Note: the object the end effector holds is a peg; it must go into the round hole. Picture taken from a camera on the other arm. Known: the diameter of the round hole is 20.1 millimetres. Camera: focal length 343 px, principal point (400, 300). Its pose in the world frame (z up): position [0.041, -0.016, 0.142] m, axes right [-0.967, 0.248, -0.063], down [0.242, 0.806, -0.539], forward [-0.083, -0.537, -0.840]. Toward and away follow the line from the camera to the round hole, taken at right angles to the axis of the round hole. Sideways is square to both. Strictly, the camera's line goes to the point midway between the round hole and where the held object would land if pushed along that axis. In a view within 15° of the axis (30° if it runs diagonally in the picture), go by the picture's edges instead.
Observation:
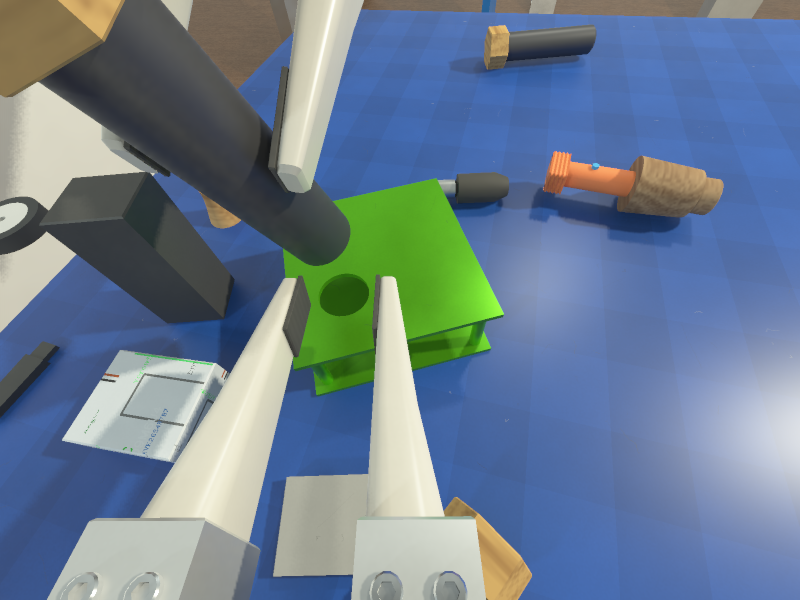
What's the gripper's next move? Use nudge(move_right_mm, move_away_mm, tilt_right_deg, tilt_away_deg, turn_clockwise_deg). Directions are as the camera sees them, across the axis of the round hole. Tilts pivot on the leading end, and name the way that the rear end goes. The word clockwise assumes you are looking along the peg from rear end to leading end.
nudge(0.0, 0.3, 17, 12, 0)

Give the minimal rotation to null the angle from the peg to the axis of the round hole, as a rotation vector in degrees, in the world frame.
[13, -16, 0]

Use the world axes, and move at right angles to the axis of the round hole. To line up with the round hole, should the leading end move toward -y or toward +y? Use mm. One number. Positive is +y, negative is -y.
-0.3

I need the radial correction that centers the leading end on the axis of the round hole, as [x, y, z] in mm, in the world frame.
[0.1, -0.3, 0.0]

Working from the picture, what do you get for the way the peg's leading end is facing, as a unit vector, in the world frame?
[-0.27, -0.23, -0.94]
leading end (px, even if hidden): (323, 238)
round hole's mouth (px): (343, 294)
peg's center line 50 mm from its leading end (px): (191, 120)
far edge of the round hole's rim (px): (336, 275)
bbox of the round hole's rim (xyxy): [318, 273, 369, 316]
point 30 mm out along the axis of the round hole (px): (324, 242)
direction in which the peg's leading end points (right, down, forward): [0.26, 0.26, 0.93]
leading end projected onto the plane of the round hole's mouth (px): (344, 294)
